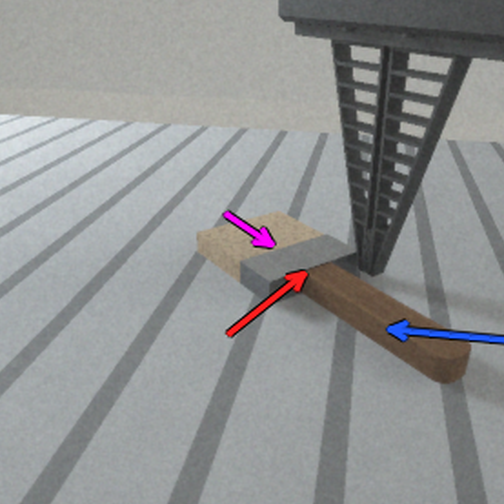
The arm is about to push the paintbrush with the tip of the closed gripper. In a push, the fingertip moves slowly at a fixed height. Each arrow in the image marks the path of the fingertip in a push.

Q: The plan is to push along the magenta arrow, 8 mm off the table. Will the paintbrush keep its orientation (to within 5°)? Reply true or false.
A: true

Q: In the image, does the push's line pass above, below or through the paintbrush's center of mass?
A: Through it

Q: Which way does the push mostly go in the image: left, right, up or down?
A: right
